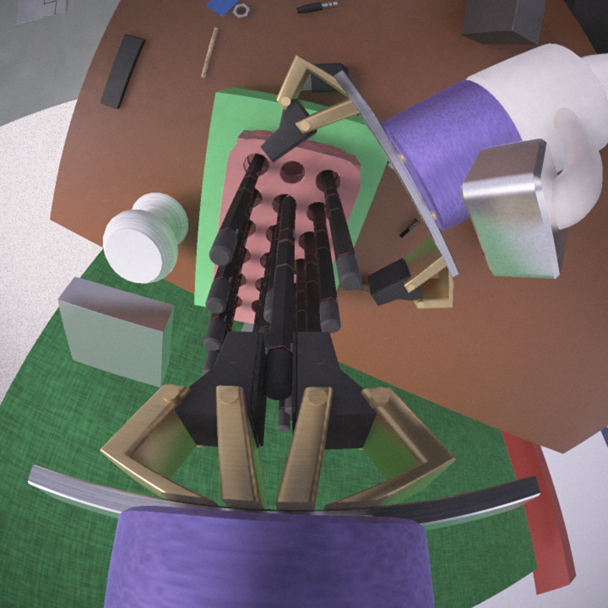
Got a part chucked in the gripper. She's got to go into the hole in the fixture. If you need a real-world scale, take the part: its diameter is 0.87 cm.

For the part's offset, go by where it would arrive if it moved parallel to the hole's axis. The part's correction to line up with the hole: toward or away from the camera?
Toward
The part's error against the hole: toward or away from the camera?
Away
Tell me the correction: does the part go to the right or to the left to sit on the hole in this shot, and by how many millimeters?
To the right, 1.1 millimeters
